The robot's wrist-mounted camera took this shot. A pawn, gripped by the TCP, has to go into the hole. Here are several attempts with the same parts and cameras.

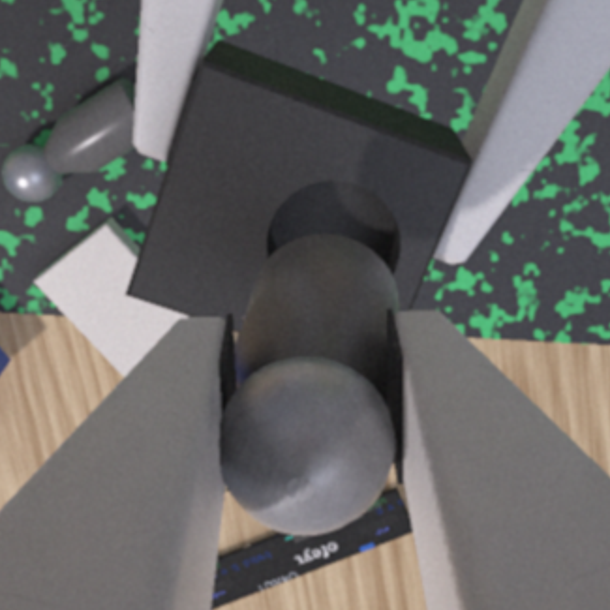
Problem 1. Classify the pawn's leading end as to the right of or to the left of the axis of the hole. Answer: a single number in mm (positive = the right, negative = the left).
-1
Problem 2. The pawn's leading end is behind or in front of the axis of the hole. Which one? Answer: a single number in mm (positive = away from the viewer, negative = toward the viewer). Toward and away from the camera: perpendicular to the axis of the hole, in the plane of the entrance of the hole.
2
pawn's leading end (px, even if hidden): (325, 303)

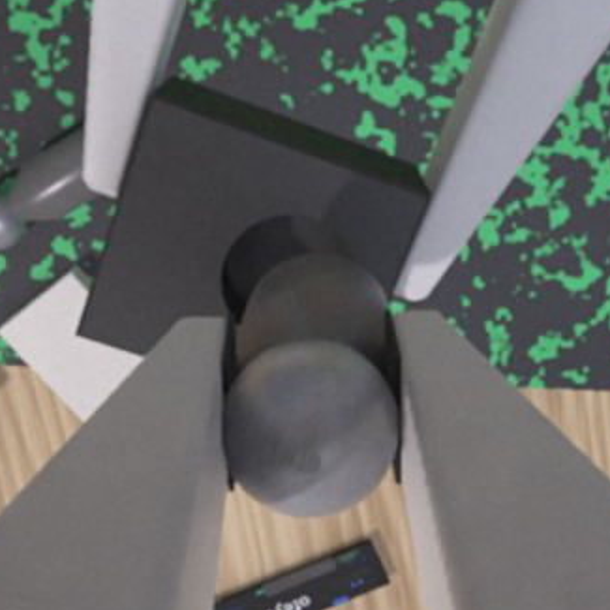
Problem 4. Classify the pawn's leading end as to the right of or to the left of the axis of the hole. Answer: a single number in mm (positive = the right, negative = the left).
4
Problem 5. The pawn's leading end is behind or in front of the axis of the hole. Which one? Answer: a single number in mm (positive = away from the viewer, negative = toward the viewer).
2
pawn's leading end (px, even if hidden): (318, 323)

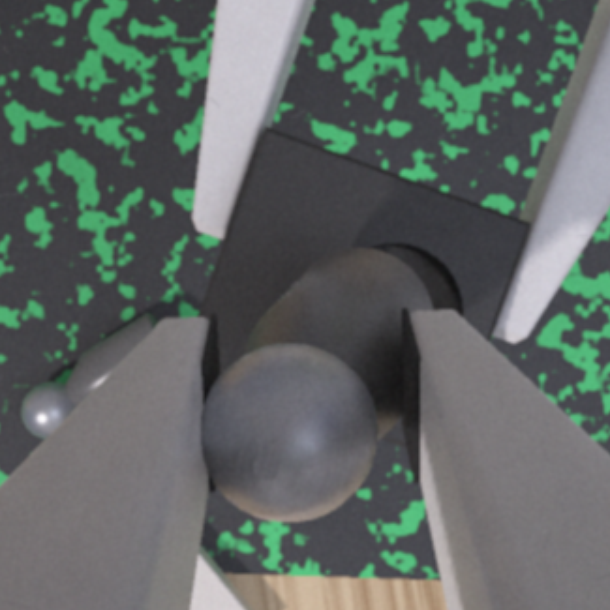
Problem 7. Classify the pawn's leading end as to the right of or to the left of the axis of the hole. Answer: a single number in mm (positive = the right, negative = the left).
-6
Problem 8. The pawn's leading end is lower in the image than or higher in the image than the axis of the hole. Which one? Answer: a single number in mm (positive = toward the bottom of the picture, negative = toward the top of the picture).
1
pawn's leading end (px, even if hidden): (362, 317)

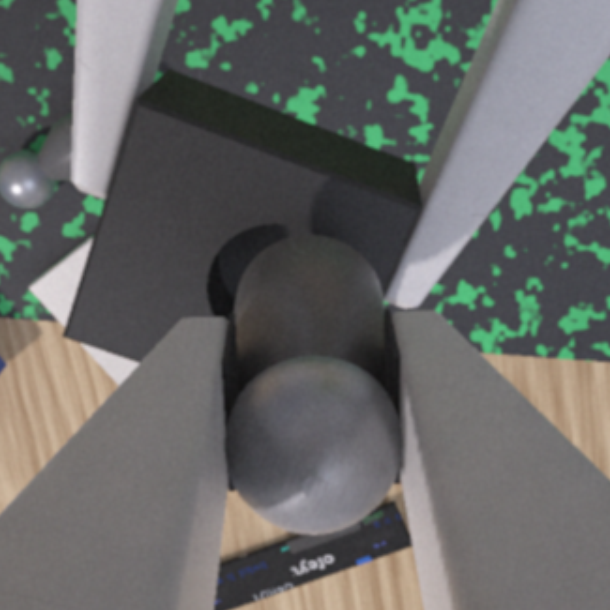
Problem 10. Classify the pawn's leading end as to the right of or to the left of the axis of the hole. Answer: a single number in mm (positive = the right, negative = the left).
5
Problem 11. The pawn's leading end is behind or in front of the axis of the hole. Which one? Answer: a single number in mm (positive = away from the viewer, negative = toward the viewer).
-3
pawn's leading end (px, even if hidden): (309, 304)

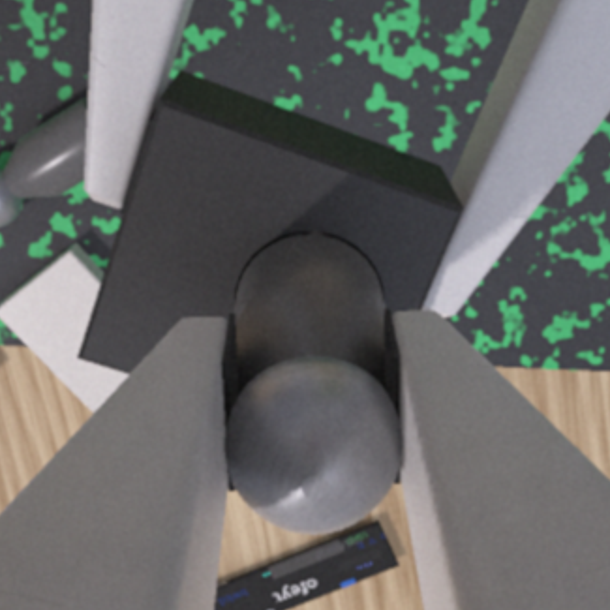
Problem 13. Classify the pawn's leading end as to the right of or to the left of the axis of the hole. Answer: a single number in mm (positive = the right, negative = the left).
0
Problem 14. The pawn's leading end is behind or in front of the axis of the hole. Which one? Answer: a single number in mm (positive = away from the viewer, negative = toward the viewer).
0
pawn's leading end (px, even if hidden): (309, 304)

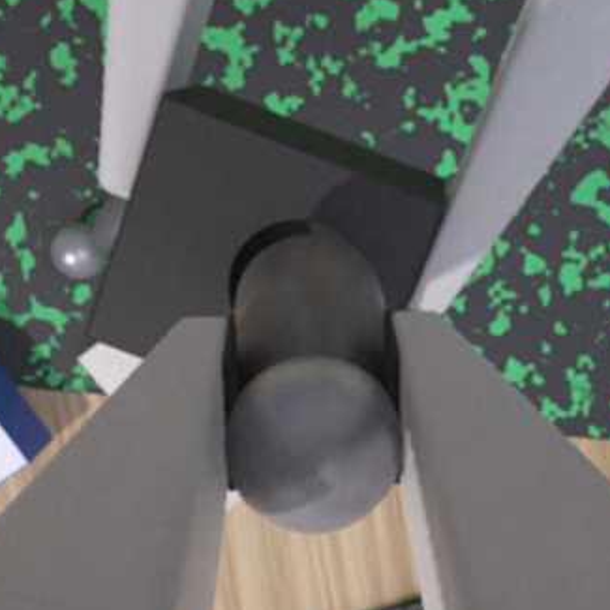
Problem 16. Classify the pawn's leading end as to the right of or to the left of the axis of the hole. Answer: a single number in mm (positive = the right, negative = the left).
3
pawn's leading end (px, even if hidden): (309, 304)

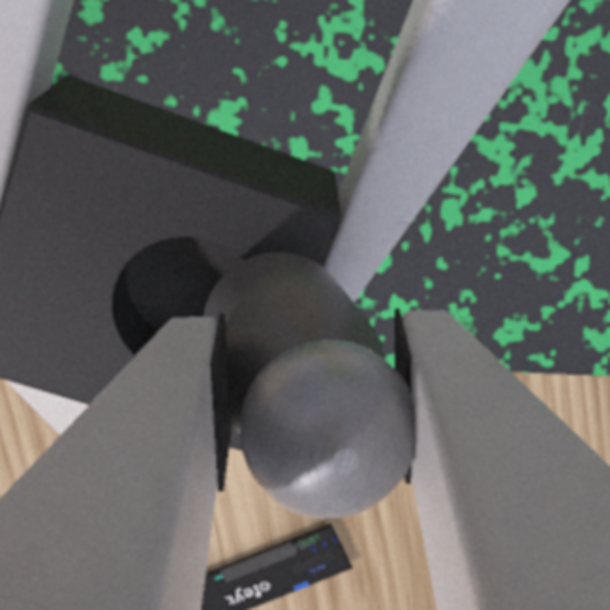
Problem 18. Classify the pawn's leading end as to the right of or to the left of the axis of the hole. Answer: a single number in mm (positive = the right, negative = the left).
13
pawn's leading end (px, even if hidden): (277, 323)

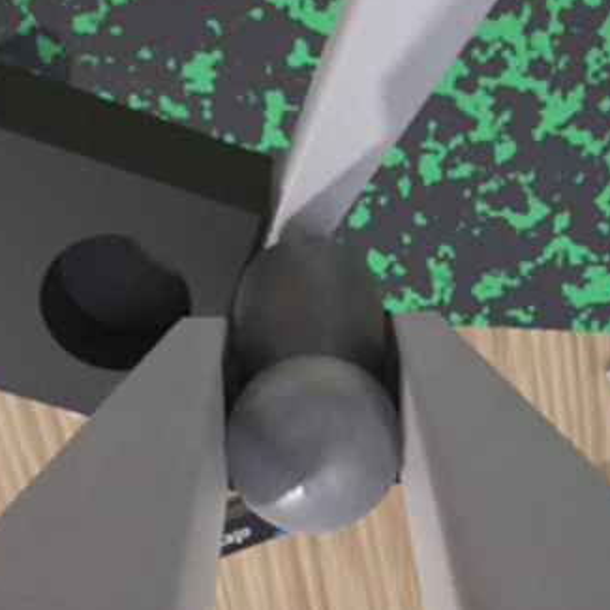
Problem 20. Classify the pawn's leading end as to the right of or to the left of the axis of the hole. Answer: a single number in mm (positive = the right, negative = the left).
28
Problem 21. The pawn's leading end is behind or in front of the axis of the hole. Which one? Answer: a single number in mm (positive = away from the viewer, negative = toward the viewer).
-7
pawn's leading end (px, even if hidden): (309, 304)
